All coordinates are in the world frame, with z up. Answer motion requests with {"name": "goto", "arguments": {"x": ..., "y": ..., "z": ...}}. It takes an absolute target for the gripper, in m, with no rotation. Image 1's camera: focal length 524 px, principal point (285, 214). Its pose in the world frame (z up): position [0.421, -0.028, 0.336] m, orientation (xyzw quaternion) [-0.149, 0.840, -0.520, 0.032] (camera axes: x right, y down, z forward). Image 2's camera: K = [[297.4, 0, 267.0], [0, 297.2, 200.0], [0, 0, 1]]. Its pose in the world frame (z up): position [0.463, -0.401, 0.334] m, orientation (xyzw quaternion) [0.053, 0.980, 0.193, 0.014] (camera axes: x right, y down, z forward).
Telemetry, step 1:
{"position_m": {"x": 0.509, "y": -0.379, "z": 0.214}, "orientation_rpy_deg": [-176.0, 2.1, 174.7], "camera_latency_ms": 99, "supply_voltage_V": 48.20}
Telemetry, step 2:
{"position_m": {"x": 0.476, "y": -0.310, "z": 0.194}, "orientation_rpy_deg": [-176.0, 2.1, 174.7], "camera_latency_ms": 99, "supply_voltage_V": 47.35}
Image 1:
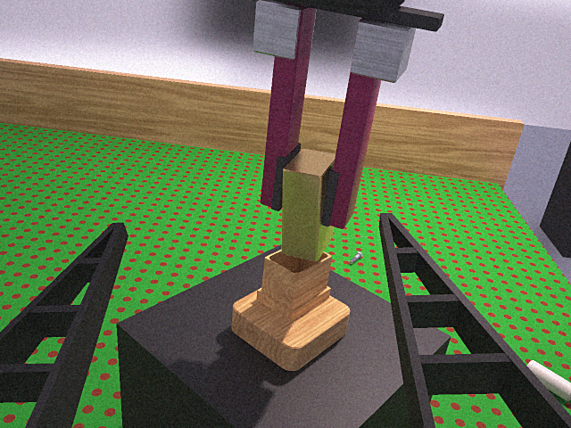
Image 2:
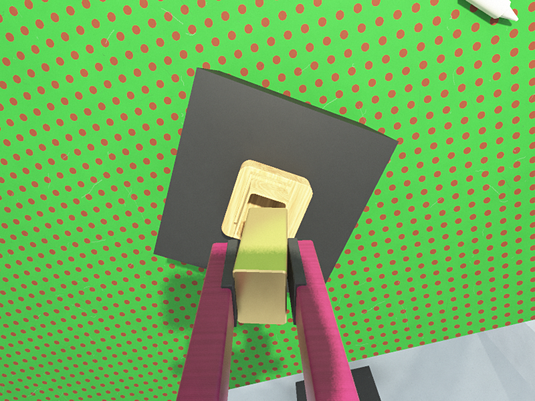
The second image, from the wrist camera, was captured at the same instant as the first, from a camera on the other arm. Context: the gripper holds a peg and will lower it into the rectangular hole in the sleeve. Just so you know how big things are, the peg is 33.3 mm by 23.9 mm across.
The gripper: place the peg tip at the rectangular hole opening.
{"name": "goto", "arguments": {"x": 0.481, "y": -0.312, "z": 0.183}}
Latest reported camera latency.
99 ms
